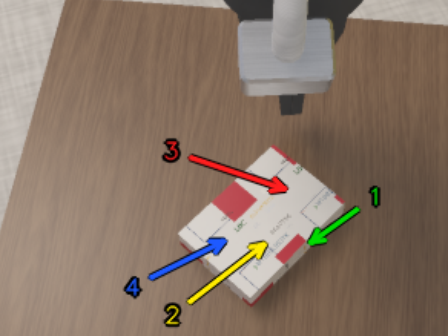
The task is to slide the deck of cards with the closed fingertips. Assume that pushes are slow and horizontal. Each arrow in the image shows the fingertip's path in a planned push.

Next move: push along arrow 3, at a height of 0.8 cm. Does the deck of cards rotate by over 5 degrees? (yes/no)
yes
